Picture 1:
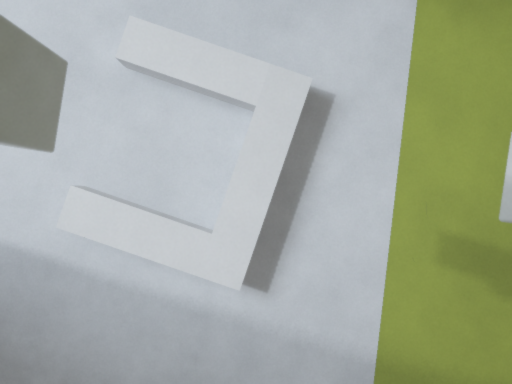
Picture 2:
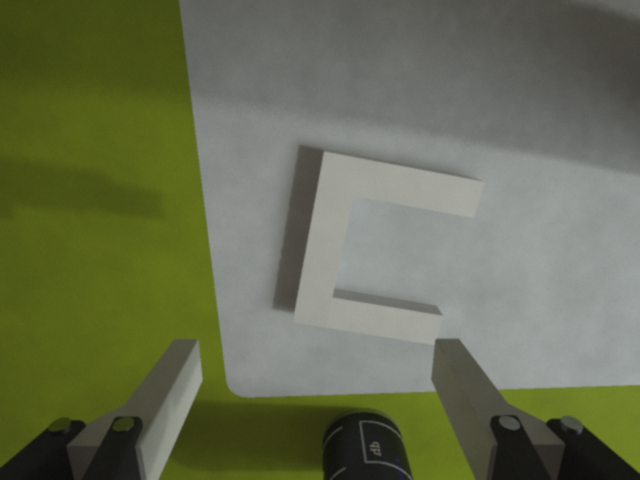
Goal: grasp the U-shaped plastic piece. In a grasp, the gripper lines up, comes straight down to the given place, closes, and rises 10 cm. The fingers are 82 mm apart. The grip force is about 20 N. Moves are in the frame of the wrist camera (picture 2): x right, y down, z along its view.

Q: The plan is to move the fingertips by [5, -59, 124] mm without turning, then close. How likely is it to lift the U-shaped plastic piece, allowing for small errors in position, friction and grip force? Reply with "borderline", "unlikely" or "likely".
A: borderline
